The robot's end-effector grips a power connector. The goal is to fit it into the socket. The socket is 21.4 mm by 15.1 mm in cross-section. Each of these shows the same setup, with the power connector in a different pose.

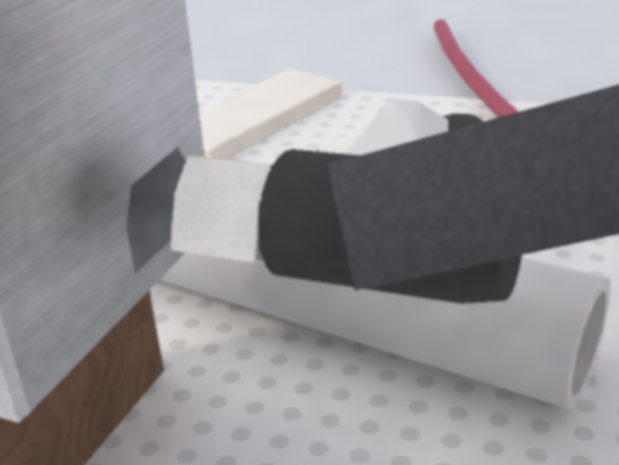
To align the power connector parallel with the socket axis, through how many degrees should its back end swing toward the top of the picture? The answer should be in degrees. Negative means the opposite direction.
-2
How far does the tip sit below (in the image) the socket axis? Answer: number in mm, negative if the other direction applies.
-1.7
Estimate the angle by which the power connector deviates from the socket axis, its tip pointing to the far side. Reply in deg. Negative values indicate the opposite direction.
1
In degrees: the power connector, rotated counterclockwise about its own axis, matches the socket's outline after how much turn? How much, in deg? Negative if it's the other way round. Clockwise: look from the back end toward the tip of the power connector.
27
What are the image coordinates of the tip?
(206, 202)
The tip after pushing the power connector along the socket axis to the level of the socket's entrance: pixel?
(149, 193)
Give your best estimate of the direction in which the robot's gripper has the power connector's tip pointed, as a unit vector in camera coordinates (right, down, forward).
[-0.92, -0.15, 0.36]

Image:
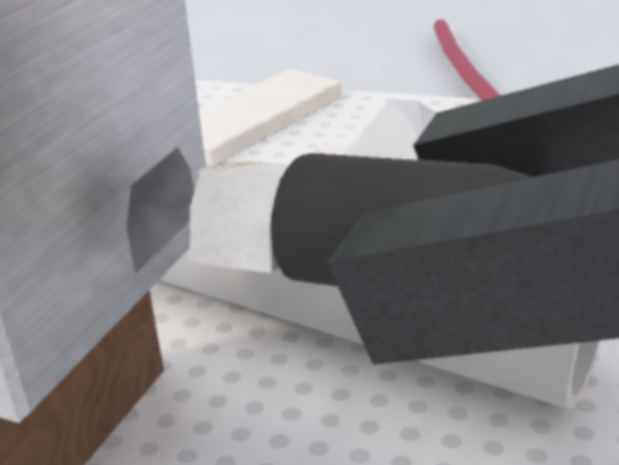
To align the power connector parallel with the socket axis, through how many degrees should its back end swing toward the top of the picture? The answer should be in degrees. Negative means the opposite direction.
-3
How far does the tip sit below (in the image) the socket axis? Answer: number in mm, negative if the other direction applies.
-1.3
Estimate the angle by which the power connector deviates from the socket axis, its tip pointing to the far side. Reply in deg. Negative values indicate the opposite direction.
4
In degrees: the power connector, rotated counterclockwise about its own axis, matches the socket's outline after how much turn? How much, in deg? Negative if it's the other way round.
20
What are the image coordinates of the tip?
(224, 208)
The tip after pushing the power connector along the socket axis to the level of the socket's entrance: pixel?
(158, 197)
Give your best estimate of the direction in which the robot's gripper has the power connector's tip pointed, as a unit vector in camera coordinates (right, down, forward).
[-0.90, -0.13, 0.42]

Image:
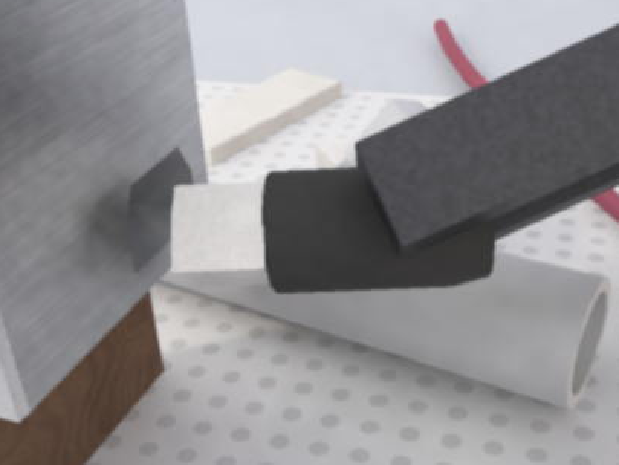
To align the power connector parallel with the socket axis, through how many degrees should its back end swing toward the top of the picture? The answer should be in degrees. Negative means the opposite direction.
-13
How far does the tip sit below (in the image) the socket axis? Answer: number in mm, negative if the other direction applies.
4.7
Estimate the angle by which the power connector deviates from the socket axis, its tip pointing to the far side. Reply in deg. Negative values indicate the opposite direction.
-17
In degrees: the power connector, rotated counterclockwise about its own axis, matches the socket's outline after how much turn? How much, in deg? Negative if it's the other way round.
40
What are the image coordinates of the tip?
(184, 237)
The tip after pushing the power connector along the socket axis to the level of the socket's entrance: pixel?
(151, 231)
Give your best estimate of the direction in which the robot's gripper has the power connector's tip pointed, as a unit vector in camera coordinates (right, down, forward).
[-1.00, 0.04, 0.07]

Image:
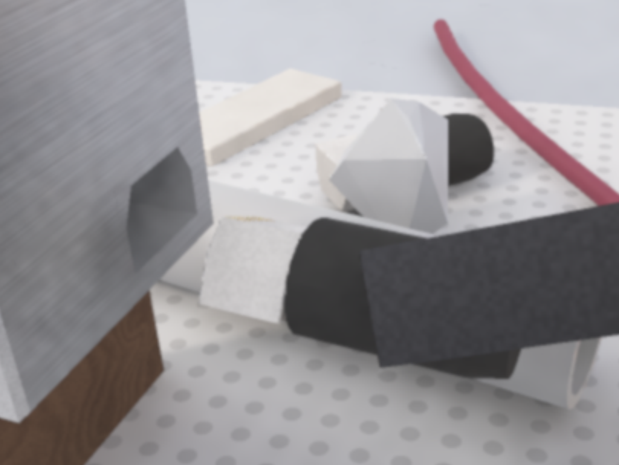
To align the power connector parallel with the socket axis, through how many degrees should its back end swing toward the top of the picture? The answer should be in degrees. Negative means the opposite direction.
2
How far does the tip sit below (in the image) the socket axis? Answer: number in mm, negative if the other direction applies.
6.7
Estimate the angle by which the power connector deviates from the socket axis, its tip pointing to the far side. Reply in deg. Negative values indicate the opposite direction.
-1
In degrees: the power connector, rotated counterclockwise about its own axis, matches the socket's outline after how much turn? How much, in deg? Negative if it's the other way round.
29
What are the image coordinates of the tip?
(232, 257)
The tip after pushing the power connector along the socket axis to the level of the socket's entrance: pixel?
(169, 245)
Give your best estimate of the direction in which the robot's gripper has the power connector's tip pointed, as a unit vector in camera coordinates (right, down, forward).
[-0.92, -0.22, 0.32]

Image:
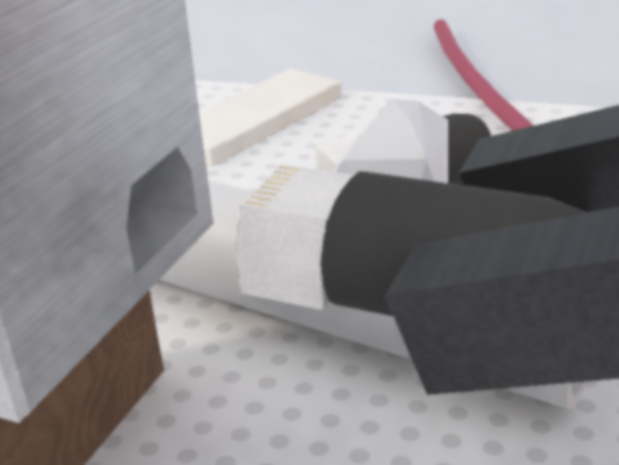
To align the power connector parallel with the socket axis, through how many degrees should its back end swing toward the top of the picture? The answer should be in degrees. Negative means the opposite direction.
0
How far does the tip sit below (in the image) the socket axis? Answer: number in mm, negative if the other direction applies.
0.0
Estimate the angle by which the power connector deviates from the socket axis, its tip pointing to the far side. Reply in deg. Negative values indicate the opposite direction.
0
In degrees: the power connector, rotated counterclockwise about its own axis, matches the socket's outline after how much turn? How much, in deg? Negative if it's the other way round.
0
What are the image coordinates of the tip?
(263, 222)
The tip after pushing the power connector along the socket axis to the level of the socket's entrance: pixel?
(161, 205)
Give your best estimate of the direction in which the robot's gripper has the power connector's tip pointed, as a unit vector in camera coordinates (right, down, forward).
[-0.92, -0.18, 0.35]

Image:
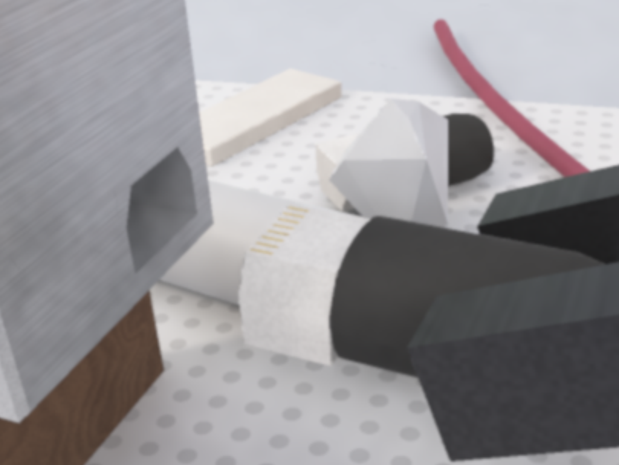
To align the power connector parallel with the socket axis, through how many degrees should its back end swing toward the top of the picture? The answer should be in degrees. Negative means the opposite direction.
1
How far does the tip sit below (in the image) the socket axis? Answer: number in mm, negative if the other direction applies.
6.7
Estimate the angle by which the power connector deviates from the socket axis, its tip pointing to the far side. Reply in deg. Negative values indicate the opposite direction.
1
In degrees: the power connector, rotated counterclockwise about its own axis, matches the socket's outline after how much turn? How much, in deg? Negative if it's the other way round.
-1
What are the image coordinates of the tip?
(270, 267)
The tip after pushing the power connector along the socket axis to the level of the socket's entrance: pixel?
(129, 240)
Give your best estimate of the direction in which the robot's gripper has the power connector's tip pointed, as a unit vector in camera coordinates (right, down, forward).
[-0.91, -0.21, 0.36]

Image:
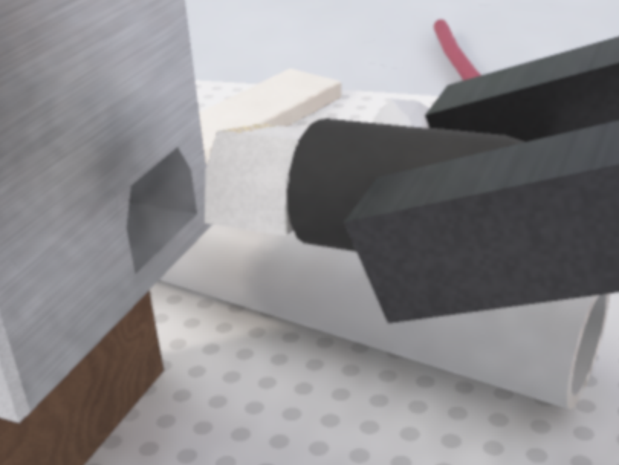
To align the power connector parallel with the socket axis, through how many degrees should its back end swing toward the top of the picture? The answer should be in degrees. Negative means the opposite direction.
-1
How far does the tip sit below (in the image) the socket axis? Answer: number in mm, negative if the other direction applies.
-7.8
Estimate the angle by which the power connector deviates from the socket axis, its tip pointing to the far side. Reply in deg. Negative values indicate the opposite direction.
2
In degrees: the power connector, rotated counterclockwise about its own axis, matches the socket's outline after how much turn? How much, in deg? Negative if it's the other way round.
19
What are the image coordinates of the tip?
(236, 170)
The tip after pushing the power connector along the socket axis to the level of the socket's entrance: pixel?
(172, 160)
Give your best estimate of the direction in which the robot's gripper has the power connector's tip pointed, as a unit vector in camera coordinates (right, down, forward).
[-0.91, -0.17, 0.38]

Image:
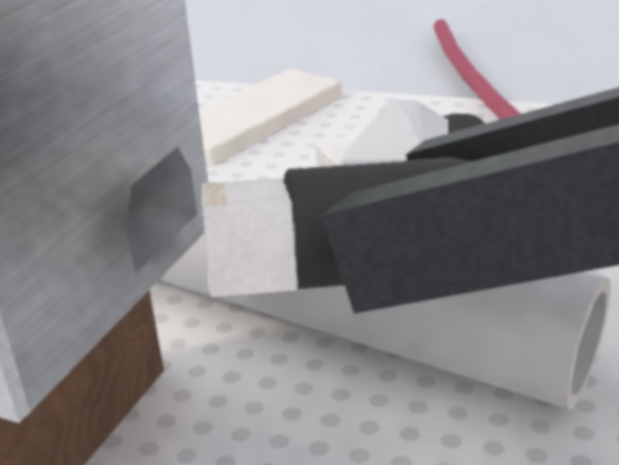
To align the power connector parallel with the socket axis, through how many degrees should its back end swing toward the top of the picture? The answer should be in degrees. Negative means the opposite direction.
-14
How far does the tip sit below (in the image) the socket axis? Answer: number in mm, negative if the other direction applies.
3.7
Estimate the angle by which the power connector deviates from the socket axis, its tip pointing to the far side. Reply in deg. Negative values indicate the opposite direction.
-27
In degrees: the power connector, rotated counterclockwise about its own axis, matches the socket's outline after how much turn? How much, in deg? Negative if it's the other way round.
12
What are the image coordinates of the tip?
(204, 235)
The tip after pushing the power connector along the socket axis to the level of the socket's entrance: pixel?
(164, 227)
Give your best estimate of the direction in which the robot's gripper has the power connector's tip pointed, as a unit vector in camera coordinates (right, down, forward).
[-0.99, 0.08, -0.10]
